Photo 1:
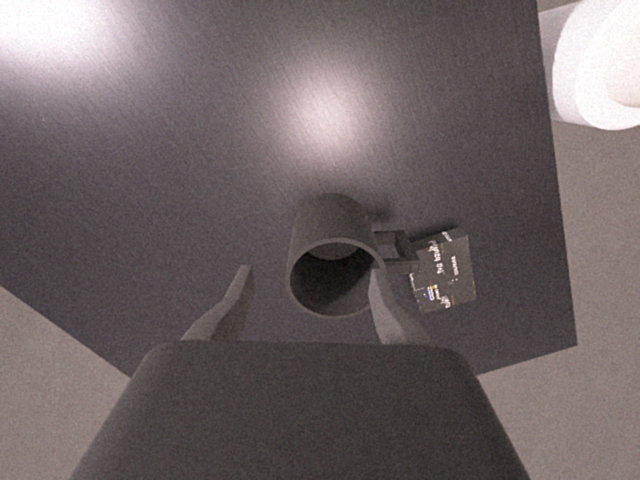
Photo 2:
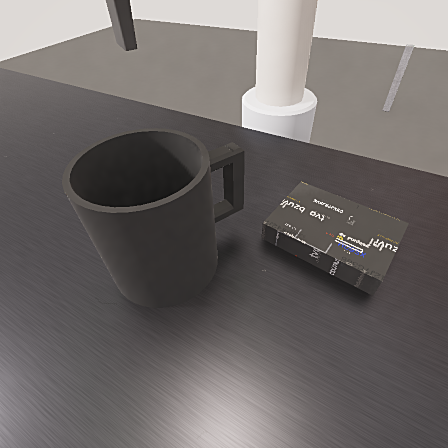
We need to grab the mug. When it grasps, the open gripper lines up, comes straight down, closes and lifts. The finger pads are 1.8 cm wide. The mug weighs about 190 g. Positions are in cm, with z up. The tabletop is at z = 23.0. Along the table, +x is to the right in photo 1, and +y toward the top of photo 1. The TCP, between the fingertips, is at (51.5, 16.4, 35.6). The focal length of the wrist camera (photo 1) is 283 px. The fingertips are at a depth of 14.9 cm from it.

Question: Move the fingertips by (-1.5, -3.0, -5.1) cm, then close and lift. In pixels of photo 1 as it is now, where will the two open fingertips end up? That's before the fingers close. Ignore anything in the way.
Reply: (251, 269) and (334, 271)

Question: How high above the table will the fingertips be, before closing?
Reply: 7.6 cm

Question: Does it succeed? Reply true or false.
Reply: true
